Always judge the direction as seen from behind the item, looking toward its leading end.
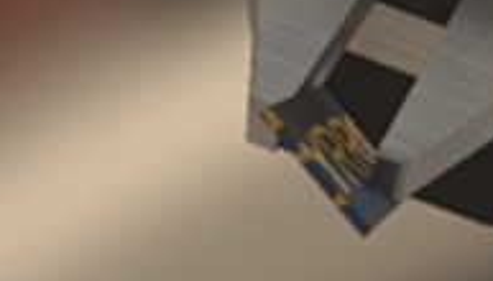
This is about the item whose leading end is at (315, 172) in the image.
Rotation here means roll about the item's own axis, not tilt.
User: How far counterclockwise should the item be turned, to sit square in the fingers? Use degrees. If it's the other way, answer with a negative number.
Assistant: -29

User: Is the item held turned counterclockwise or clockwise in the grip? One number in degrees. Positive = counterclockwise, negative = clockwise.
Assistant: 29
